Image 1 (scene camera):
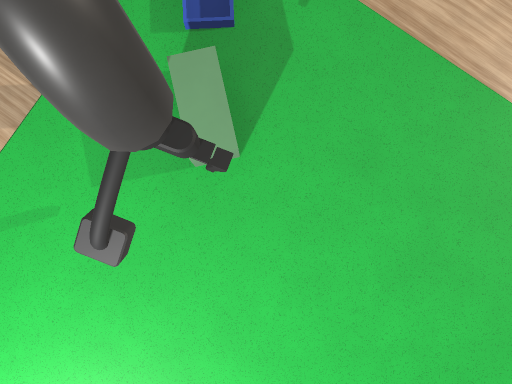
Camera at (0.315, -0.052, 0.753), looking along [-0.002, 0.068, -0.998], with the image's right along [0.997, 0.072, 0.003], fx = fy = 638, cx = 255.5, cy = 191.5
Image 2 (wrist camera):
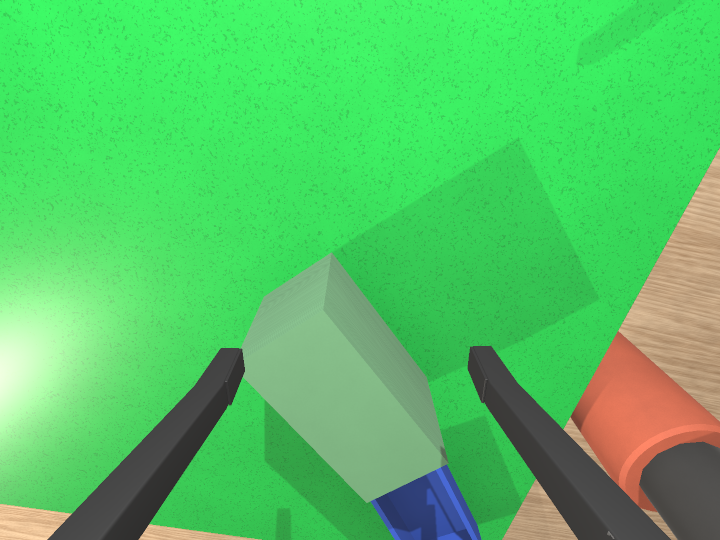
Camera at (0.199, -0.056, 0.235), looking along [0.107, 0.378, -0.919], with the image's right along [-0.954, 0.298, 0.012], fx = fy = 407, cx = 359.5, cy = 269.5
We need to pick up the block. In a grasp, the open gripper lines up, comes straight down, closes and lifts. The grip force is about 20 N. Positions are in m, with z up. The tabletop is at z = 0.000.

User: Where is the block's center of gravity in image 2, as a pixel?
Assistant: (348, 372)
